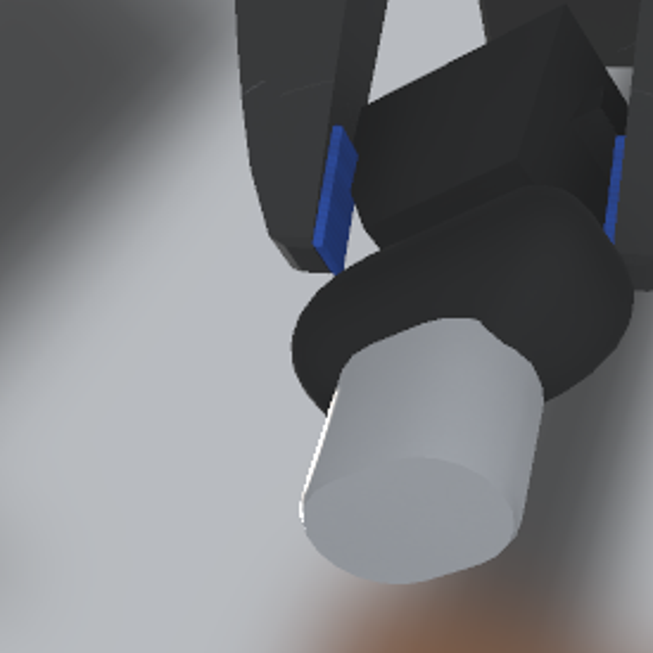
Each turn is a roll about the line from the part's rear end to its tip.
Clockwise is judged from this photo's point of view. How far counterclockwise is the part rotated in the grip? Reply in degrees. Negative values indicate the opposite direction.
+28

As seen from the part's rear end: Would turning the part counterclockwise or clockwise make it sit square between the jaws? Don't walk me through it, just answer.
counterclockwise

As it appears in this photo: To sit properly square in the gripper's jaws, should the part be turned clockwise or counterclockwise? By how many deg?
clockwise, 28°
